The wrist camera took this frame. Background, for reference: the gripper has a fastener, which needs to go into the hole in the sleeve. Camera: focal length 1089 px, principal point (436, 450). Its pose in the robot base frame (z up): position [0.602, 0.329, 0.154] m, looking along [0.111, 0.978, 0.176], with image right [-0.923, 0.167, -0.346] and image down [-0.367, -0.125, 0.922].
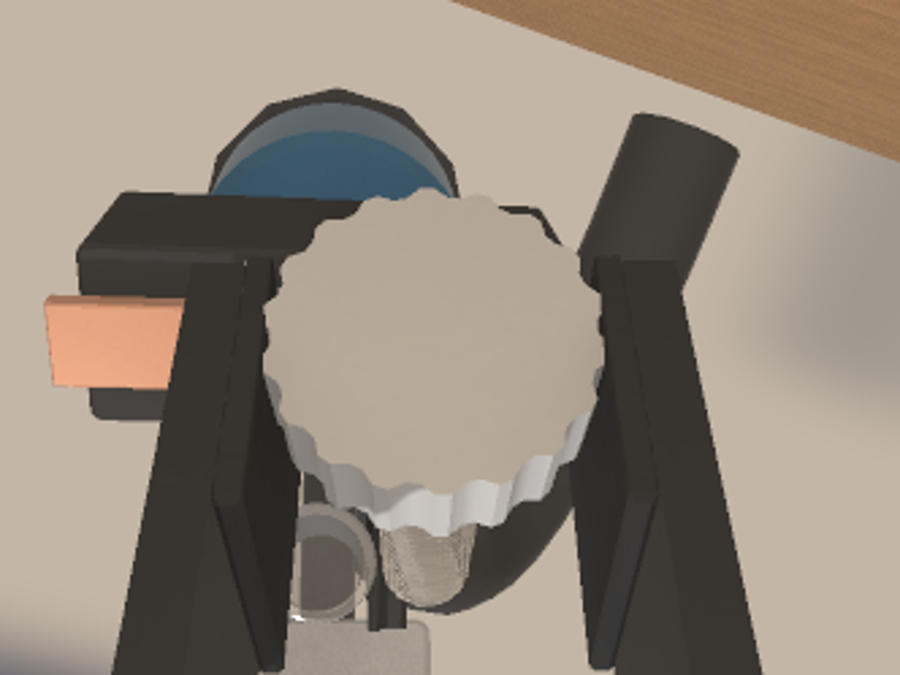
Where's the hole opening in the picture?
(316, 562)

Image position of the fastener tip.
(426, 565)

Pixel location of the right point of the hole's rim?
(364, 562)

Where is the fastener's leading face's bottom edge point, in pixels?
(426, 606)

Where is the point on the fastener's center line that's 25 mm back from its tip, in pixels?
(429, 485)

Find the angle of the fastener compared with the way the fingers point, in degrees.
75°

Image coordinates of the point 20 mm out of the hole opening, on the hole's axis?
(312, 551)

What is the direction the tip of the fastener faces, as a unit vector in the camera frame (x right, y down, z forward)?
[-0.02, 0.40, 0.92]

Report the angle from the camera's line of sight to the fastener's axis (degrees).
17°

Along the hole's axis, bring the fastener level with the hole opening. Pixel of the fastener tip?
(422, 568)

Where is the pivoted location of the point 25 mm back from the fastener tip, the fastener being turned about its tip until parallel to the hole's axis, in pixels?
(448, 551)

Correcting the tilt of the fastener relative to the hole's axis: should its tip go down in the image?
no

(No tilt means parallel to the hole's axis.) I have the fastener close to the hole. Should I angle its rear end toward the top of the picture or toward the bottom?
Bottom

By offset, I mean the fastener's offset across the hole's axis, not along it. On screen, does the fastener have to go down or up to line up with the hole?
Up

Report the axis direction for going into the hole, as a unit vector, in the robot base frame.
[0.14, 0.93, 0.35]

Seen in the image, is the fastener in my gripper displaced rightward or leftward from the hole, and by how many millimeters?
Rightward, 12.5 mm

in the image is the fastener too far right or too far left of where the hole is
too far right

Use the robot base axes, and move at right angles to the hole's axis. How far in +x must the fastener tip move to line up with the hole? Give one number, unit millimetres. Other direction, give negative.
11.7

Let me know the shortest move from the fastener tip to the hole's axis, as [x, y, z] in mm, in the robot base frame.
[11.7, -3.0, 3.4]

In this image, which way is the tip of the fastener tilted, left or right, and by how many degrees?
Right, 4 degrees
